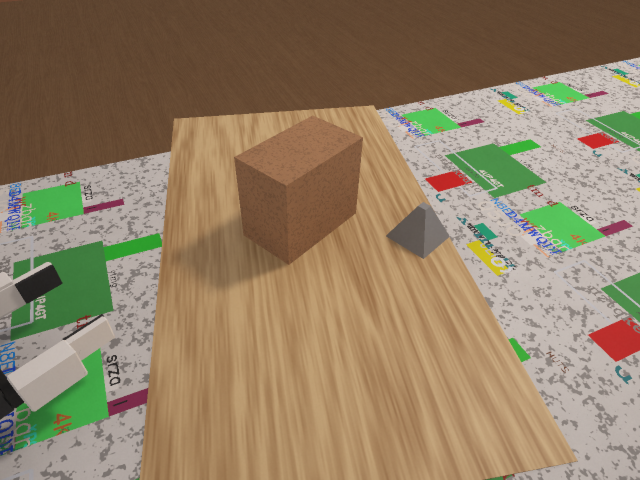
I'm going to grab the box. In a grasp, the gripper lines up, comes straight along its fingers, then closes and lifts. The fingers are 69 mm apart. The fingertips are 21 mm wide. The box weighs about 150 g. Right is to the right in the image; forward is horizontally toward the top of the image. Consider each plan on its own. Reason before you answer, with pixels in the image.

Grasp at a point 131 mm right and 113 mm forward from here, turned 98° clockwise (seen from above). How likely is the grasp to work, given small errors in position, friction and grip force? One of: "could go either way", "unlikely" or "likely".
Open fingertips: [239, 221] and [299, 191]
Their height above the table: 44 mm
Way in: a finger hits the box at [283, 166].
Answer: unlikely

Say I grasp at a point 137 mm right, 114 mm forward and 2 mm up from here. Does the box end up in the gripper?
Open fingertips: [251, 188] and [304, 220]
Their height above the table: 46 mm
Way in: clear.
The fingers overlap it by 18 mm from their tips.
Width at the pads: 61 mm
Once gripped, the pads press on it head-on.
Weight: about 150 g
Center of mass: [301, 188]
The pads can hold that.
Answer: Yes

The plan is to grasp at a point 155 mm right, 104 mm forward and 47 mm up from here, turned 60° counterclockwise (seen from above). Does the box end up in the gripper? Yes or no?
Open fingertips: [254, 176] and [333, 162]
Their height above the table: 91 mm
Way in: clear.
The fingers overlap it by 21 mm from their tips.
They meet a corner or a slope.
That's too steep for friction to hold.
Answer: No

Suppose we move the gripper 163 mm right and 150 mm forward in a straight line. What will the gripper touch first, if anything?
Path of the gripper's tip: [81, 297] to [306, 182]
Height above the table: 44 mm to 44 mm
After 159 mm, a finger hits the box at [281, 217].
Answer: The box

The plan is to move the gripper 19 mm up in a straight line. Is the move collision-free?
Path of the gripper's tip: [81, 297] to [72, 280]
Height above the table: 44 mm to 63 mm
Nothing is in the way.
Answer: Yes
